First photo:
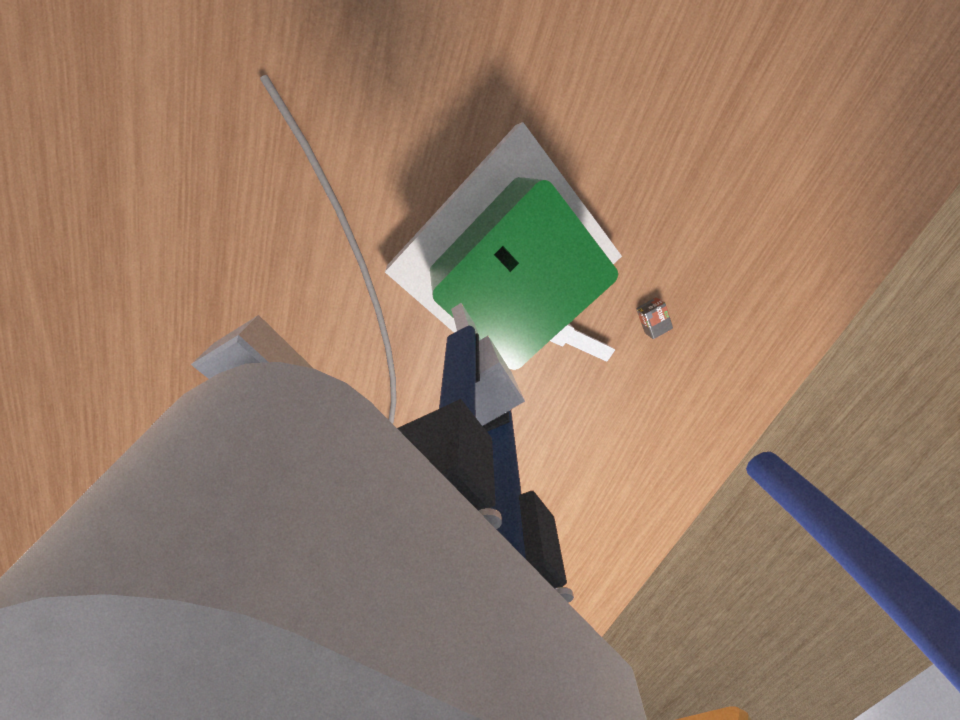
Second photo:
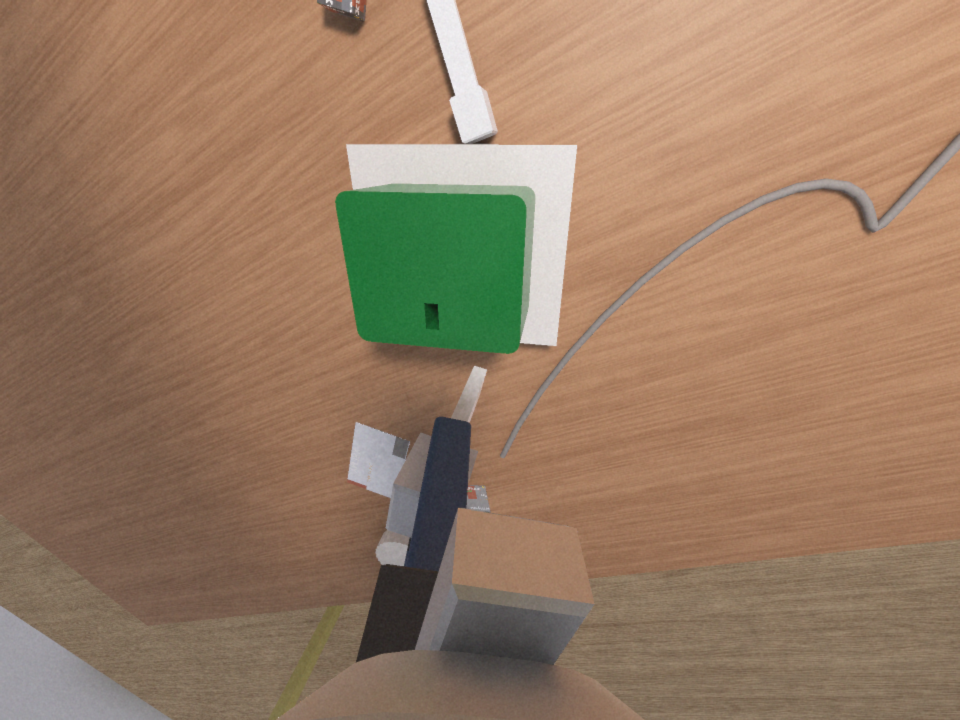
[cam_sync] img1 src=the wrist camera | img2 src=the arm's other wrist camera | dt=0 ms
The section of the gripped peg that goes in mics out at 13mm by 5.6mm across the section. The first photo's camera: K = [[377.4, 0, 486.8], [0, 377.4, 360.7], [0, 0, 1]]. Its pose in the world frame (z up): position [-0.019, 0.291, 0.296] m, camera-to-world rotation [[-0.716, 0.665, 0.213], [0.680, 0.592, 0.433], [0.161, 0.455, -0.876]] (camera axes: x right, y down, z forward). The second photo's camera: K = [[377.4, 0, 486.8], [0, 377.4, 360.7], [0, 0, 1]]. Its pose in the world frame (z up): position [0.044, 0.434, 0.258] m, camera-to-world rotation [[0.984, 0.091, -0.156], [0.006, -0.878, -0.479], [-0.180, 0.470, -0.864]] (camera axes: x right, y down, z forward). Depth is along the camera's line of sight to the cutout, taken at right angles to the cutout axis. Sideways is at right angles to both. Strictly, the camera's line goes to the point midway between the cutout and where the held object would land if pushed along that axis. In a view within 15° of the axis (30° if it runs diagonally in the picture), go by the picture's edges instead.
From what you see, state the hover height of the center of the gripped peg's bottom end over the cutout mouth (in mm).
45
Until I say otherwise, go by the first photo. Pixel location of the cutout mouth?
(506, 259)
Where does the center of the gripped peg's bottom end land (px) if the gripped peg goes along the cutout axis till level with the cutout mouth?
(455, 289)
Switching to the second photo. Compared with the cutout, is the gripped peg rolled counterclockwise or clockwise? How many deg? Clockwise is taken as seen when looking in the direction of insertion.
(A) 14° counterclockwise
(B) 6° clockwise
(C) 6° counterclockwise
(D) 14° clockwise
D
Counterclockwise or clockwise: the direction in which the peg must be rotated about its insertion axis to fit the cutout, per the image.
counterclockwise
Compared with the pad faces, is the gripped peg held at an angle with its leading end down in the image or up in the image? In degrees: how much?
2° up
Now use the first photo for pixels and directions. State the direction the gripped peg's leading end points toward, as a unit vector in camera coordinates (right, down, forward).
[-0.17, -0.46, 0.87]
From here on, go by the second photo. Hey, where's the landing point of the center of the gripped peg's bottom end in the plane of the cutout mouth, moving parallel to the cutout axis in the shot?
(494, 336)
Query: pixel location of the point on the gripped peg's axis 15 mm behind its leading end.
(469, 399)
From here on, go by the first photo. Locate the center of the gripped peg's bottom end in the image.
(463, 316)
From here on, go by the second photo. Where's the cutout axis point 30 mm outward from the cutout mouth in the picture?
(412, 340)
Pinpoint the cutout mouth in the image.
(431, 316)
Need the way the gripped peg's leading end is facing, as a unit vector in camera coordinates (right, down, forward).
[0.18, -0.46, 0.87]
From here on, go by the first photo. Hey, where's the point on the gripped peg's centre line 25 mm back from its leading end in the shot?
(469, 337)
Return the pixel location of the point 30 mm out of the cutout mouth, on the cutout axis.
(518, 271)
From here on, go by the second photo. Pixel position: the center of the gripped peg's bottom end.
(477, 380)
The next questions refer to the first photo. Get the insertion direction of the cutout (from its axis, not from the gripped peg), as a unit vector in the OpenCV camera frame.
[-0.16, -0.45, 0.88]
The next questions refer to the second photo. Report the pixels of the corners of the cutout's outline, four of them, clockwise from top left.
(424, 303), (437, 304), (439, 329), (426, 328)
